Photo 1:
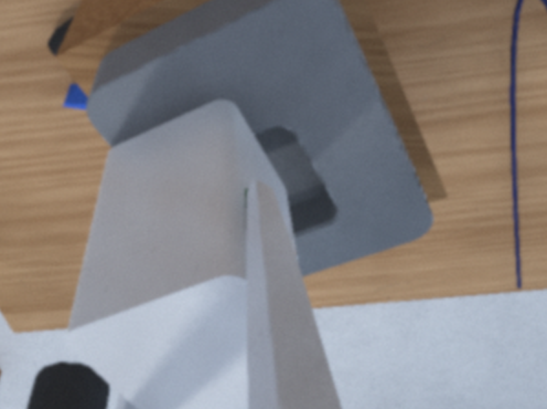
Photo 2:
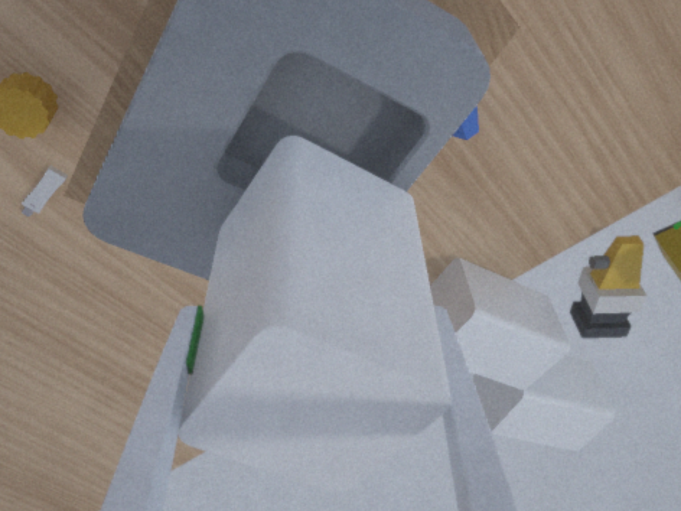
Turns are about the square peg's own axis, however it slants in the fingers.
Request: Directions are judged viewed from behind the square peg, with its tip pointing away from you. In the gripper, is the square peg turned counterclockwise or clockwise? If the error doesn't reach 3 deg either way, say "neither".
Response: Clockwise
